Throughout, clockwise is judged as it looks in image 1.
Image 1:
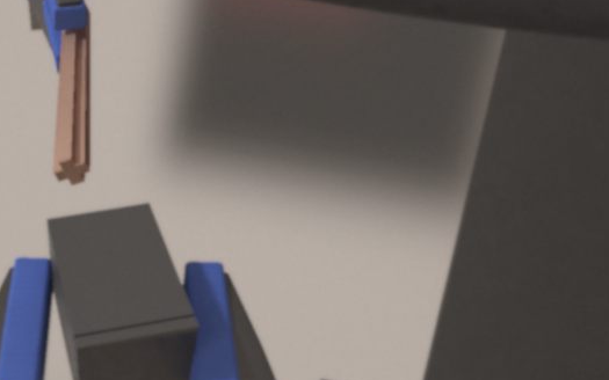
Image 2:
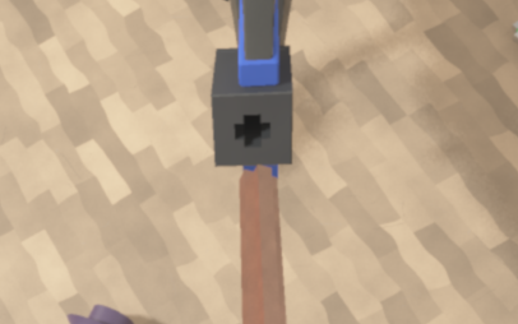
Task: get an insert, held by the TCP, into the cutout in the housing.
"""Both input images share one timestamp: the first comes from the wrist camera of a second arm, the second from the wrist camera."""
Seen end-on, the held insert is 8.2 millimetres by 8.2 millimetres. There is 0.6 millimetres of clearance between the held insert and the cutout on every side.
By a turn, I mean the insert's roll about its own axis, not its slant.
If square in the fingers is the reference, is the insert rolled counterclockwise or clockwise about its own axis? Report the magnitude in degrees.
counterclockwise, 22°
